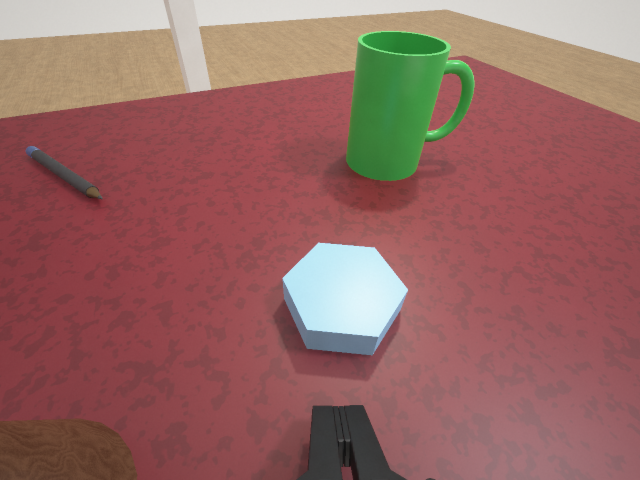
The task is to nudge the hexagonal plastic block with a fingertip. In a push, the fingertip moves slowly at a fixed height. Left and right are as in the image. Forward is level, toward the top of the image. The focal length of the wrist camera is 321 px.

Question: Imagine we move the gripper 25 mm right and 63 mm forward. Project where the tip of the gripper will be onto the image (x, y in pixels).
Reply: [377, 297]

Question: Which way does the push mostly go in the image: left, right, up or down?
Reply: up

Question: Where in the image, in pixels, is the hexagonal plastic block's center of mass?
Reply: [343, 294]

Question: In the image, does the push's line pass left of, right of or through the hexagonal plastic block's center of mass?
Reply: Right of it

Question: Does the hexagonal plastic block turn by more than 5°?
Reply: Yes.
